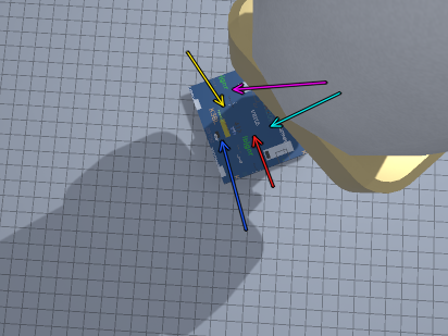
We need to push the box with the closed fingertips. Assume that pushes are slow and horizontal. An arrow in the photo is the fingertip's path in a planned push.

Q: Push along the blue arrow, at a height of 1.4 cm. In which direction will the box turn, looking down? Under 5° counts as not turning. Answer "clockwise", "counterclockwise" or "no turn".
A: clockwise
